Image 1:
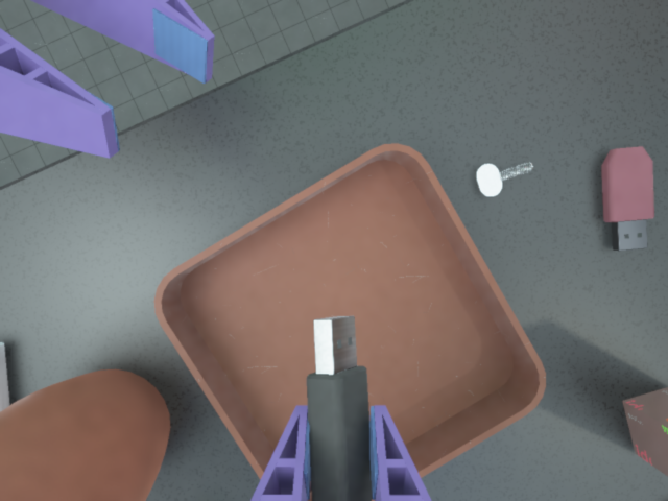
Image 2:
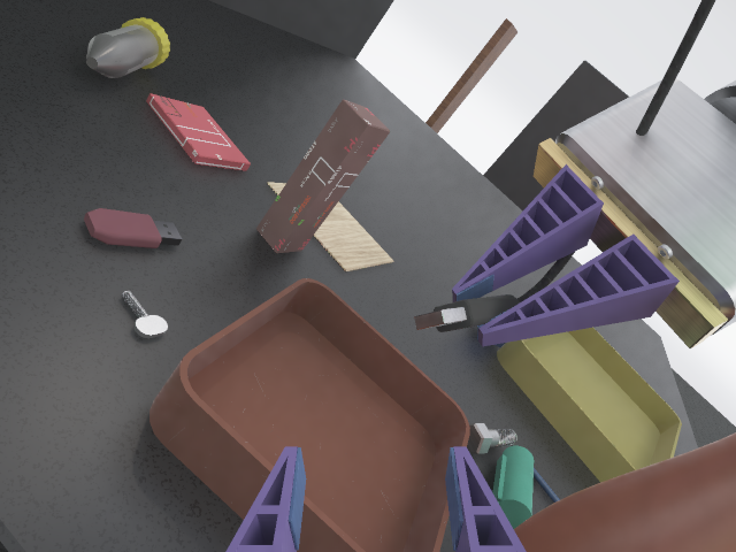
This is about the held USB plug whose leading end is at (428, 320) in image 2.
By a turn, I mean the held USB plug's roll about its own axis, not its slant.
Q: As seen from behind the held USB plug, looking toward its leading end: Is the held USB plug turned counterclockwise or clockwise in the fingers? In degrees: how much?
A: counterclockwise, 28°
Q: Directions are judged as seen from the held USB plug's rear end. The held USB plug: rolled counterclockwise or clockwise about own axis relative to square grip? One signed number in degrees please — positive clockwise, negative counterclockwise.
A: -28
